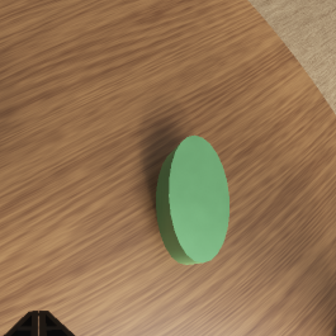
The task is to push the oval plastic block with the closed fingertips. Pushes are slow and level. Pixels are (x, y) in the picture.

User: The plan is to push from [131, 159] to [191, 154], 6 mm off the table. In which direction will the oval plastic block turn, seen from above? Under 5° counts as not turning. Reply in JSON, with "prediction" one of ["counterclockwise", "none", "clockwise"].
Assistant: {"prediction": "clockwise"}

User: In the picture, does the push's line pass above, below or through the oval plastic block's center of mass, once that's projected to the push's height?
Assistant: Above it

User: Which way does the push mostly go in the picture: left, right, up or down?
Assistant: right
